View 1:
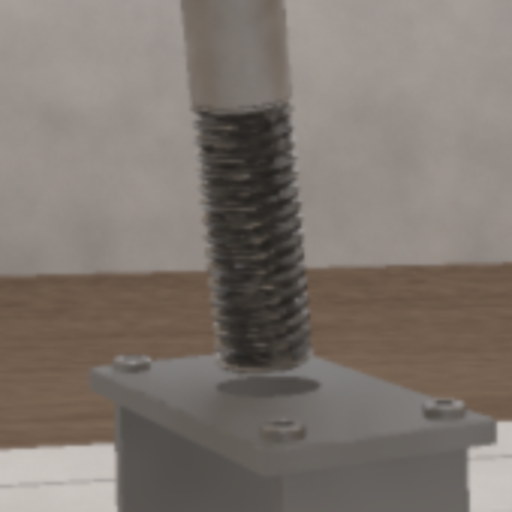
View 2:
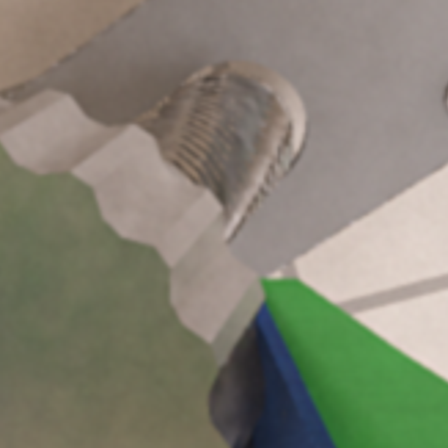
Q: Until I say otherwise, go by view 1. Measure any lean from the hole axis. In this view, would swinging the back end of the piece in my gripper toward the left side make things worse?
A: Yes
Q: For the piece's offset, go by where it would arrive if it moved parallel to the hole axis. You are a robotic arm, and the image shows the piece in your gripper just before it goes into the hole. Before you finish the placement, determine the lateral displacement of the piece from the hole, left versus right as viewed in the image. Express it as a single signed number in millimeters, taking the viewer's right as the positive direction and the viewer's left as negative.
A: -0.6 mm
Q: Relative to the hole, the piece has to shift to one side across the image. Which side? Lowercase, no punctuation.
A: right
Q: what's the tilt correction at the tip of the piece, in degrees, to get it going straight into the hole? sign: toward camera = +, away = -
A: +11°
